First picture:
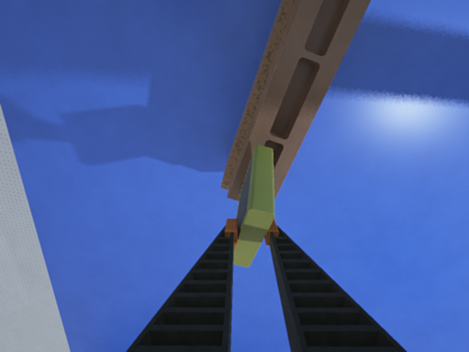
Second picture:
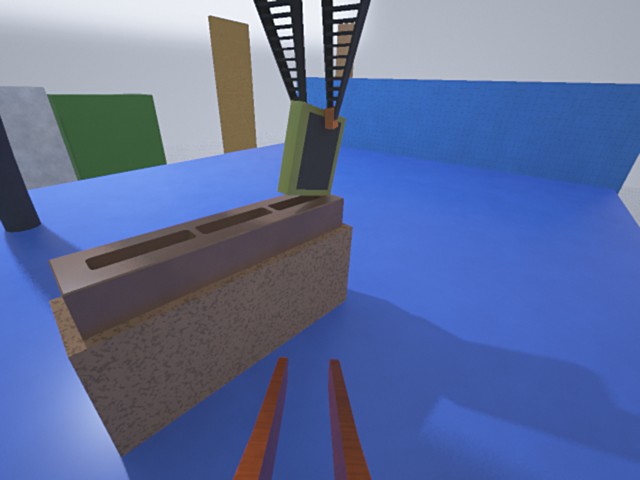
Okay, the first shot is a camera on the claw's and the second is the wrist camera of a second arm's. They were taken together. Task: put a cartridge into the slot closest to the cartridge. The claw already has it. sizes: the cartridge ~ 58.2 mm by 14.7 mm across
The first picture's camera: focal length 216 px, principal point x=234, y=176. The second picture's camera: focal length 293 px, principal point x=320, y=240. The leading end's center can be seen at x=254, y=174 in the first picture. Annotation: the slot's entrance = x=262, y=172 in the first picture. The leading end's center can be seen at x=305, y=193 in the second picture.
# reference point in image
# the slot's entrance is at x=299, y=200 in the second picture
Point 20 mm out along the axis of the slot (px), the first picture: x=264, y=182
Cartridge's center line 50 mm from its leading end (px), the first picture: x=251, y=219
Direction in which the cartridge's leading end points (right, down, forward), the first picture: [0.12, -0.61, 0.78]
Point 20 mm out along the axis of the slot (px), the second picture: x=299, y=178
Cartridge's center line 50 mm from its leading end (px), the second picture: x=316, y=134
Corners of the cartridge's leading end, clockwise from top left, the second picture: x=275, y=191, x=319, y=191, x=331, y=195, x=288, y=195
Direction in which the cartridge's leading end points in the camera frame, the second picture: [-0.20, 0.94, 0.29]
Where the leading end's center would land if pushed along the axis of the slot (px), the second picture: x=305, y=202
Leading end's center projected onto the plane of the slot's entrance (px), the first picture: x=254, y=171
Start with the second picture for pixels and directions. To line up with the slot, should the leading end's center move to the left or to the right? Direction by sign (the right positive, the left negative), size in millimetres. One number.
-5.7
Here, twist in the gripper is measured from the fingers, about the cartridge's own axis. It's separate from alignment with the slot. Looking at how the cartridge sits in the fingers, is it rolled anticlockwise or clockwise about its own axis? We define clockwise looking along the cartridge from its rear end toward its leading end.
Clockwise
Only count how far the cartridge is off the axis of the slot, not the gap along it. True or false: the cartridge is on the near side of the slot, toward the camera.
True
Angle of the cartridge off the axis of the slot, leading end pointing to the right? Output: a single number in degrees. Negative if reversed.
-10
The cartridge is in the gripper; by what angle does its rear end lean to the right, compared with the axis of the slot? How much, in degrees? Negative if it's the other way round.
10
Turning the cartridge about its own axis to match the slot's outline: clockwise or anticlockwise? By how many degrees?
Clockwise, 5°
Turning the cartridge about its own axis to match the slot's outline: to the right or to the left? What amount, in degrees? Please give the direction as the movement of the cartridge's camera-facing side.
Left, 5°
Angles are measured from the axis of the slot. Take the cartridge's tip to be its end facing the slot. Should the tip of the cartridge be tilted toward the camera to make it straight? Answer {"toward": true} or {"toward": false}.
{"toward": false}
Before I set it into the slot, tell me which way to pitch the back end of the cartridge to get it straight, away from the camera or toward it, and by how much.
Toward the camera by 10°
